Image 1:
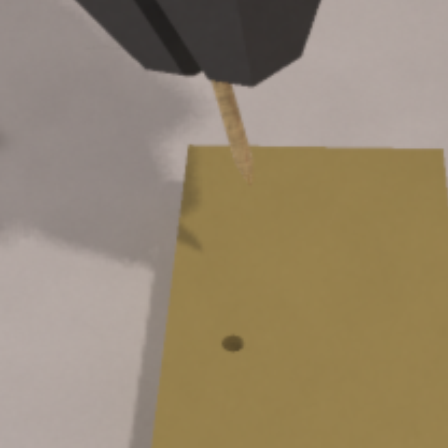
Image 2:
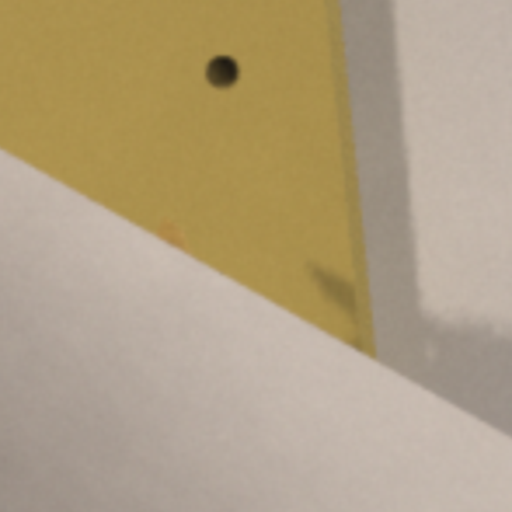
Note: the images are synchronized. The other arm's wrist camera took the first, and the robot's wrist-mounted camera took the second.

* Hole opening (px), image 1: (233, 343)
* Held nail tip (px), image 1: (251, 185)
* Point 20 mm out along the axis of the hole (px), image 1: (232, 242)
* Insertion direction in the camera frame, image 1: [0.06, 0.71, 0.71]
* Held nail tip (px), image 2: (165, 220)
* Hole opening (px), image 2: (222, 72)
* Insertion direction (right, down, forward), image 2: [0.32, -0.34, 0.88]
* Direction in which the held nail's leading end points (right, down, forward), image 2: [0.02, -0.50, 0.87]
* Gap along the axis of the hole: 23 mm
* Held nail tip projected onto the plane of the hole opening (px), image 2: (211, 163)
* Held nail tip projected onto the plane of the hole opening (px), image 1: (250, 302)
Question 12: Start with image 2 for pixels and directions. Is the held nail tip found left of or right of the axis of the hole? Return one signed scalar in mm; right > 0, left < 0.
0
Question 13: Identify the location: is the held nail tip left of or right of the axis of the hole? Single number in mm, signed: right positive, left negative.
0
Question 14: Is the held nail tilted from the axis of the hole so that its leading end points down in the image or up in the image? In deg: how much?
Up, 9°
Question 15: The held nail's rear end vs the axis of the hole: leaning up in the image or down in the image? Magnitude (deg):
Down, 9°
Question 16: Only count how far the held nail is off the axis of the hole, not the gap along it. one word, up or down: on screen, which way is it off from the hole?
down
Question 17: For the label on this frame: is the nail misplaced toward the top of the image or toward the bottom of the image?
Bottom
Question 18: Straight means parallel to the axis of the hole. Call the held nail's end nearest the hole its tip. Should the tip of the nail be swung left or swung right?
It should be swung right.
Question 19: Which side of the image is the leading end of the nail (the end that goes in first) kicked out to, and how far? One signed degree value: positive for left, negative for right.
17°
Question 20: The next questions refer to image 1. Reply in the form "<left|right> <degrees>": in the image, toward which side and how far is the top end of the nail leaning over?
left 14
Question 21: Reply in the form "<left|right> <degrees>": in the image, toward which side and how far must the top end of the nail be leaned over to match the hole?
right 14
